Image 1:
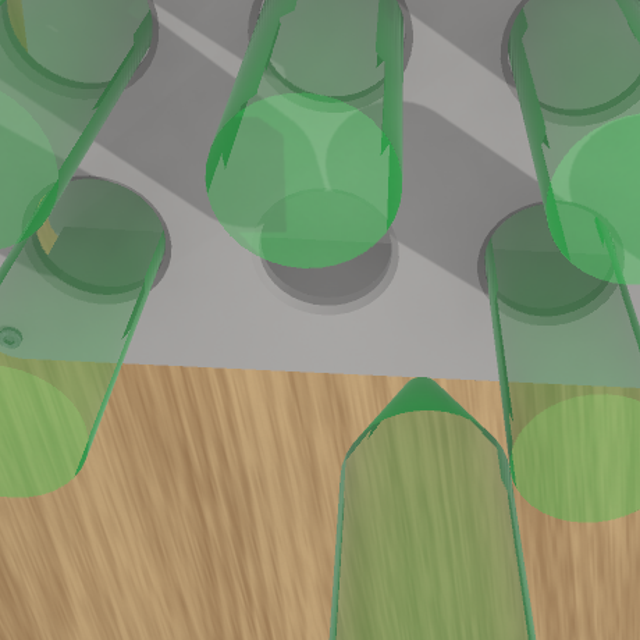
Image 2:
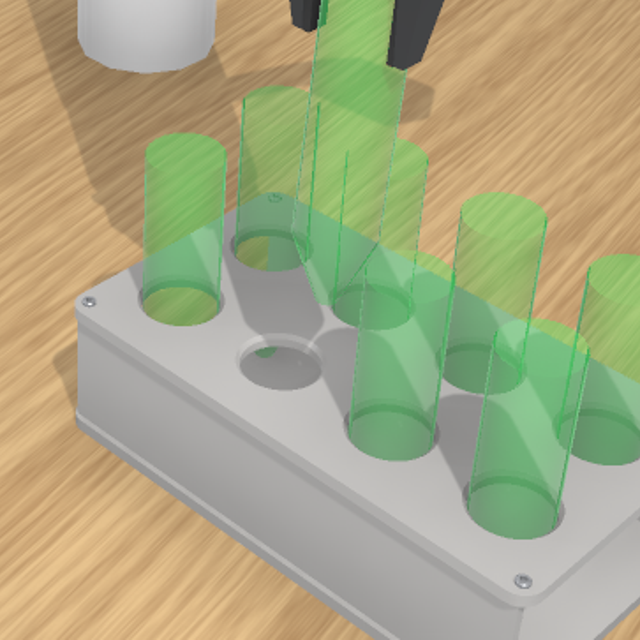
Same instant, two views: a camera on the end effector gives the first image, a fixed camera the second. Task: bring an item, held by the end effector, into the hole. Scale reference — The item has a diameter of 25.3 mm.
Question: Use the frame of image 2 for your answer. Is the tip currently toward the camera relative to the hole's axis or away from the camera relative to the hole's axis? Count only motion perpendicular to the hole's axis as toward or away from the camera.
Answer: Toward
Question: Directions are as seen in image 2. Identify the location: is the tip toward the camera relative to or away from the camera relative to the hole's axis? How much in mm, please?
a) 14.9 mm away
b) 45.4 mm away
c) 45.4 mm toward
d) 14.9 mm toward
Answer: d
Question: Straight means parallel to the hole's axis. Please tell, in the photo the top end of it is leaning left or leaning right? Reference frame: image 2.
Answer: right
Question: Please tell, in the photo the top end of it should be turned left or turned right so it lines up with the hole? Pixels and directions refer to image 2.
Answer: left
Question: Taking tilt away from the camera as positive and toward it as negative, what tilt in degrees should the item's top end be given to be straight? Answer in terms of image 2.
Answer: -2°
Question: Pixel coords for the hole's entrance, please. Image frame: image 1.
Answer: (325, 253)
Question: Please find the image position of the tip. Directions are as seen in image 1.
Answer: (421, 392)
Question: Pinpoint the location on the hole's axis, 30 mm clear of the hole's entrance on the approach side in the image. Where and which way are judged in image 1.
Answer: (313, 344)
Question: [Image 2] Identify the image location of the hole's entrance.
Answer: (281, 361)
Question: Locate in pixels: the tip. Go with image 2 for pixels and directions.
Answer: (326, 299)
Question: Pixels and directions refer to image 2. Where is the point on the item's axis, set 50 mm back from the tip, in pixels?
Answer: (347, 151)
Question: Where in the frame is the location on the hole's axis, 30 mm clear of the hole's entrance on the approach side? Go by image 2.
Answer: (287, 283)
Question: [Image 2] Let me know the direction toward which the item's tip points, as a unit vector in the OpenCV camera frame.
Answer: [-0.06, 0.85, 0.53]
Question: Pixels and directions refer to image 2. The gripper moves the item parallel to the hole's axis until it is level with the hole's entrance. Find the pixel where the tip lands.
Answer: (317, 395)
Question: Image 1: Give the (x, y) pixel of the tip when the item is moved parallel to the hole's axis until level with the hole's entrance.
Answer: (419, 277)
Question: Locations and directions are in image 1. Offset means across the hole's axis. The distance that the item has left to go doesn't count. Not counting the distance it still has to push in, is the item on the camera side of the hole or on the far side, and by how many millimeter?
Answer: On the far side, 4.2 mm.
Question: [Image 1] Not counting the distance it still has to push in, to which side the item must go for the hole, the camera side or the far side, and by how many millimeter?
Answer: To the camera side, 4.2 mm.
